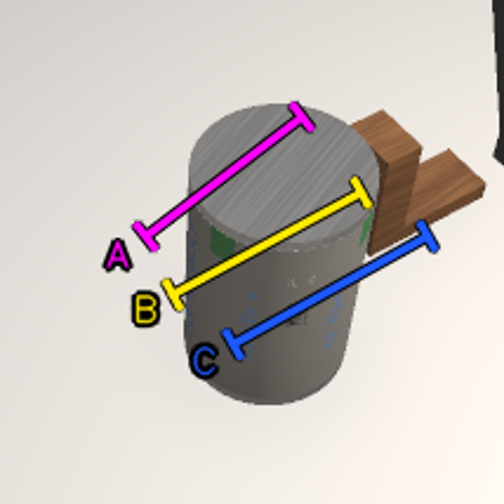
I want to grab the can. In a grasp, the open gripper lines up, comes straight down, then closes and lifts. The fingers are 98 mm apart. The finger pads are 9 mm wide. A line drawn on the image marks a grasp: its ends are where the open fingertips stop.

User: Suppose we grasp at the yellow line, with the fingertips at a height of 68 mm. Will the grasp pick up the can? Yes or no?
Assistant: Yes
